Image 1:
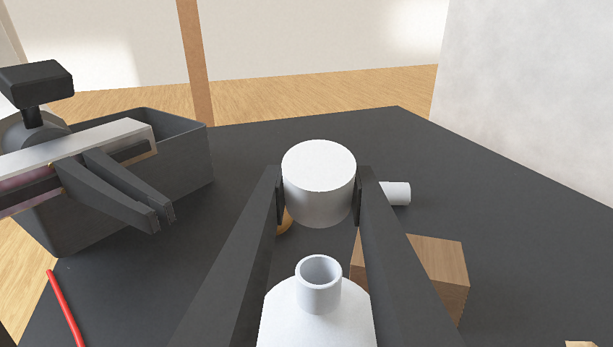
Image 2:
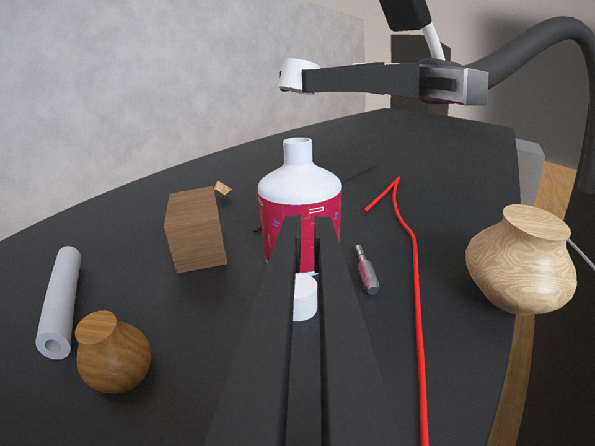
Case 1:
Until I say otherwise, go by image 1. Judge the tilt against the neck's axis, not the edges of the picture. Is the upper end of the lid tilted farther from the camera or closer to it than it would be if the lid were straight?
closer
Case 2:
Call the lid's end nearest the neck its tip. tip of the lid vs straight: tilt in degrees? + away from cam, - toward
+18°
